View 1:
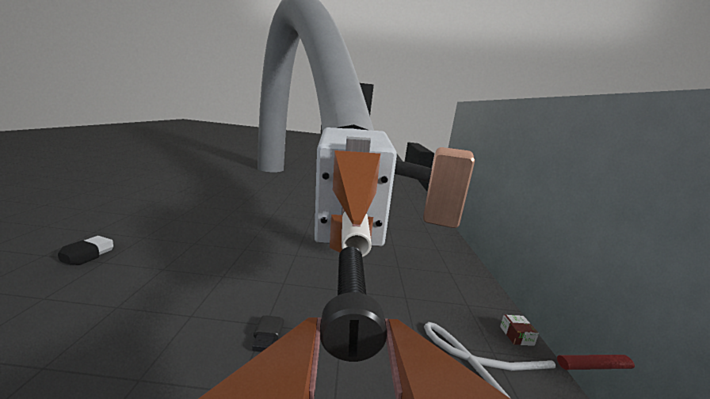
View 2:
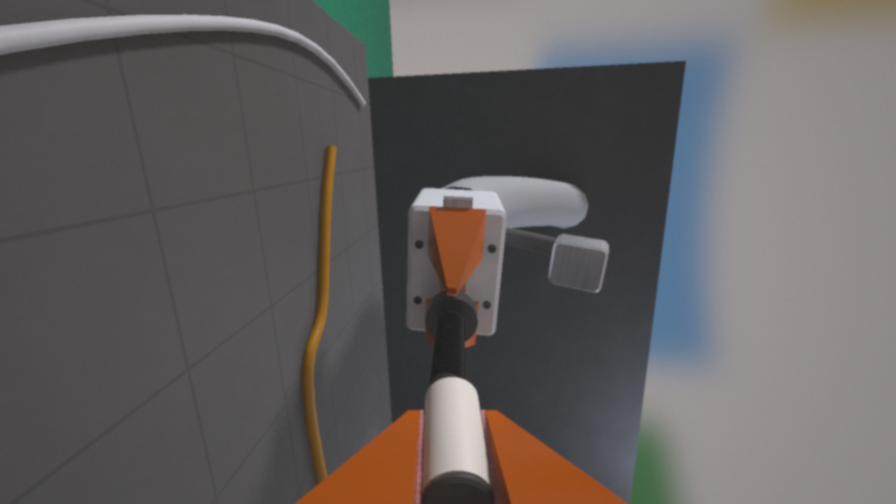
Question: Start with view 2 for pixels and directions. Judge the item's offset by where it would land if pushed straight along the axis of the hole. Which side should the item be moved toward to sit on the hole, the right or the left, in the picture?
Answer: right
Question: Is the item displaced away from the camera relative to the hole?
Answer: Yes
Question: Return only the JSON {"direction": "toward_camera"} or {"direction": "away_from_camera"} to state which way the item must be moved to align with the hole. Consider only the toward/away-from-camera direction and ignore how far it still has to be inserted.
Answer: {"direction": "toward_camera"}
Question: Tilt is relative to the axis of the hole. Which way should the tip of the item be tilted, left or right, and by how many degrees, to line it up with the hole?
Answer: Right, 4 degrees
